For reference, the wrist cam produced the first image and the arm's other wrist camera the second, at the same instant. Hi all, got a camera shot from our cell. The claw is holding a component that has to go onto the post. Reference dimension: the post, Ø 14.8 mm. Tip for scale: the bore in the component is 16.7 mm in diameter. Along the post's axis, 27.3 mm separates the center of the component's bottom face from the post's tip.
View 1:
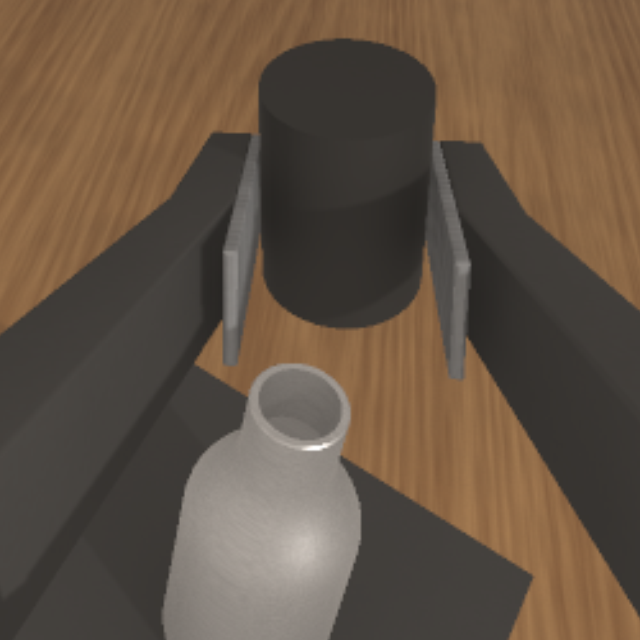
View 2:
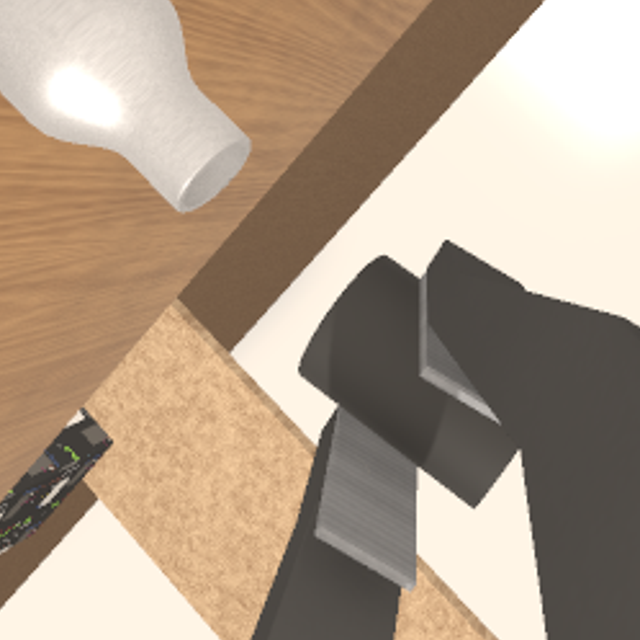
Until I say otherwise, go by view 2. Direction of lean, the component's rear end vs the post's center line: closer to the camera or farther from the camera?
Closer
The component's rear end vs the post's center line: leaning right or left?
Right
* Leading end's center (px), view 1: (341, 269)
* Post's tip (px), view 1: (300, 403)
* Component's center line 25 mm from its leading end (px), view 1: (346, 112)
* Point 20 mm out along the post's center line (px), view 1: (325, 304)
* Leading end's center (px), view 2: (342, 314)
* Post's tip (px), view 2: (215, 176)
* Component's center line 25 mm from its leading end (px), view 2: (494, 425)
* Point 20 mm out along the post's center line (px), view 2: (311, 273)
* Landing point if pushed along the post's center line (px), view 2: (210, 180)
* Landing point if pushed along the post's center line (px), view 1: (304, 408)
